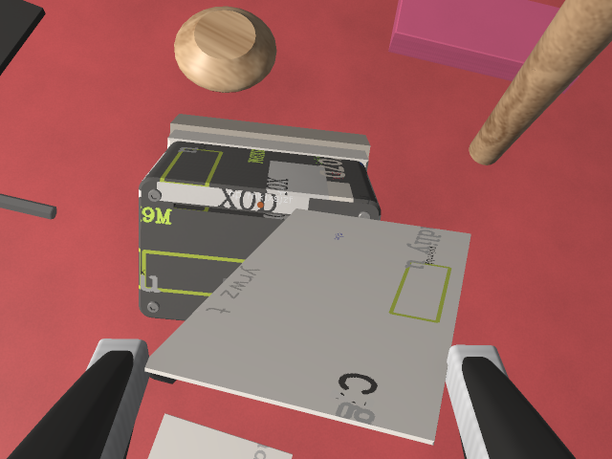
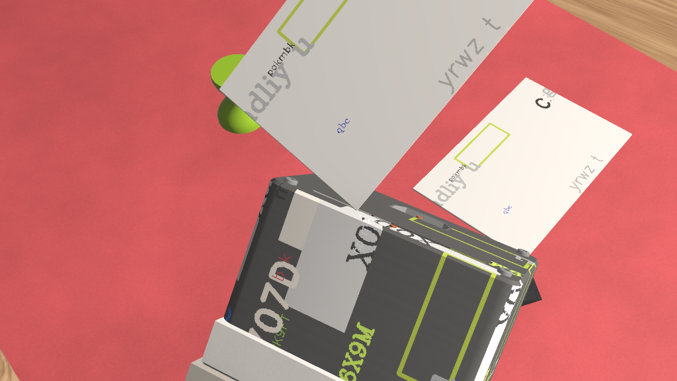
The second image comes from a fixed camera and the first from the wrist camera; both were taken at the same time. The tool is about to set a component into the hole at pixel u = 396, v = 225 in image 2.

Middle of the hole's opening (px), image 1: (259, 214)
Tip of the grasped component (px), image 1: (379, 221)
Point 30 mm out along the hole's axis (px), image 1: (252, 256)
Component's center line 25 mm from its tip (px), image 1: (360, 255)
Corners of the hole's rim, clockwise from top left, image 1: (176, 203), (341, 221), (340, 225), (176, 208)
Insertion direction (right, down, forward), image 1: [-0.01, -0.40, 0.92]
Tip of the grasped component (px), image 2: (287, 149)
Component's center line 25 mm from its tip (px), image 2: (340, 82)
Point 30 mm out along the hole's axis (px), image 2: (433, 126)
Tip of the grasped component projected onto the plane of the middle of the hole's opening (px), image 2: (276, 179)
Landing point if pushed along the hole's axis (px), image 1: (375, 210)
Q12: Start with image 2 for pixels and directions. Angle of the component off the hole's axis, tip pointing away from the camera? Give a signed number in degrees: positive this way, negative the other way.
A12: +3.8
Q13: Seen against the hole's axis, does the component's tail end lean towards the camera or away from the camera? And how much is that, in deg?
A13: Towards, 3.8 degrees
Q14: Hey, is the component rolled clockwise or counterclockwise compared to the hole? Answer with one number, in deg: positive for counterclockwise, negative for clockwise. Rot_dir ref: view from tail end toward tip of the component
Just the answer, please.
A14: +5.6
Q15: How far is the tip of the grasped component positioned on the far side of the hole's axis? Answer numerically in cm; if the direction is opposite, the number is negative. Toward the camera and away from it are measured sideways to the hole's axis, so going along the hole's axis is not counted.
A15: +0.5
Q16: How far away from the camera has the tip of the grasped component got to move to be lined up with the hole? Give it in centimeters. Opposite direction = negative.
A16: -0.5
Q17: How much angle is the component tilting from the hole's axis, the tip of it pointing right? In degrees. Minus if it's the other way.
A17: -19.4
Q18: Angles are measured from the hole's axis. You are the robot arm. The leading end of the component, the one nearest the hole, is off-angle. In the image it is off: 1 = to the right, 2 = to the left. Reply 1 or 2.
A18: 2
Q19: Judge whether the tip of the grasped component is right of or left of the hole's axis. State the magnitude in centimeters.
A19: Left, 3.7 cm
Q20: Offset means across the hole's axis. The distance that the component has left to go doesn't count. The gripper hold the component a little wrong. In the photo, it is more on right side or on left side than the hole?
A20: Left side
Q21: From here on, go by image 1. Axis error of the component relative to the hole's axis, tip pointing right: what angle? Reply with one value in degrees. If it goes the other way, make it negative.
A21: +19.7
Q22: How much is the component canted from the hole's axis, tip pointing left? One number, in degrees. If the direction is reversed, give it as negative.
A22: -19.7
